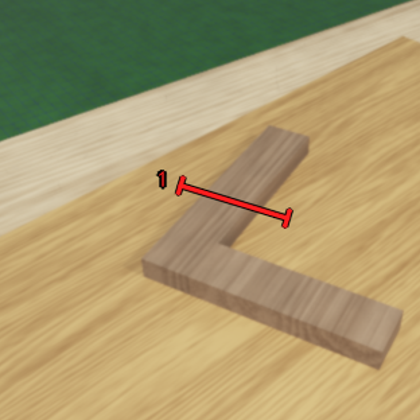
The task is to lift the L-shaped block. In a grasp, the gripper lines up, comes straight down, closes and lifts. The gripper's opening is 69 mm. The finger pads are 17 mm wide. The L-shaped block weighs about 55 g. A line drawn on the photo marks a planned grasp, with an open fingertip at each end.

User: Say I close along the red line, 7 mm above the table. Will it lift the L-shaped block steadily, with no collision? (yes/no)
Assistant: yes
